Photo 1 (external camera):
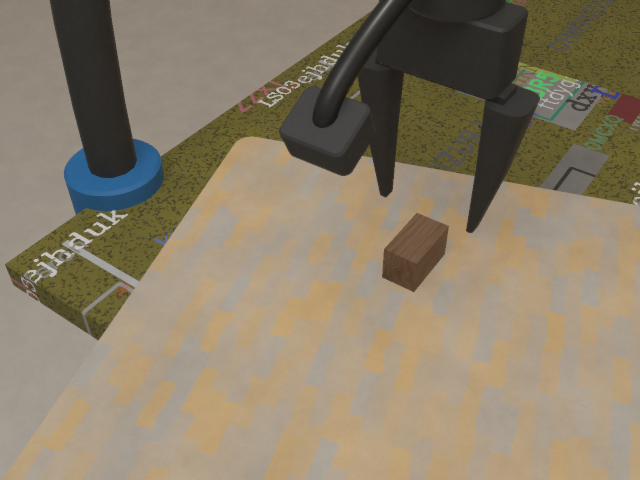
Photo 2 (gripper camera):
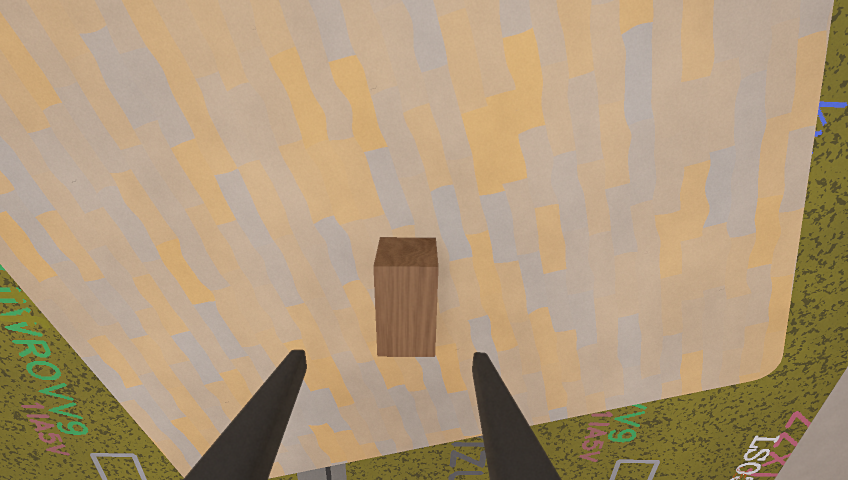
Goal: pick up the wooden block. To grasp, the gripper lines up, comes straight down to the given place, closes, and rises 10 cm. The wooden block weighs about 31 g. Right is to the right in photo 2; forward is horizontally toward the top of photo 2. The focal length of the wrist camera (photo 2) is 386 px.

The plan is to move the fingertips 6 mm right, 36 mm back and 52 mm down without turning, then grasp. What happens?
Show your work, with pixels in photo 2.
Open fingertips: (348, 345) and (468, 347)
Their height above the table: 10 mm
Way in: clear.
Between the pads: nothing. They close 5 mm to the side of it.
Answer: The fingers miss it, and close on air.

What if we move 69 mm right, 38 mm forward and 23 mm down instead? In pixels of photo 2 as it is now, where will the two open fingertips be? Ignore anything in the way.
(469, 253) and (629, 257)

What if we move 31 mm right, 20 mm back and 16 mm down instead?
(384, 366) and (529, 368)
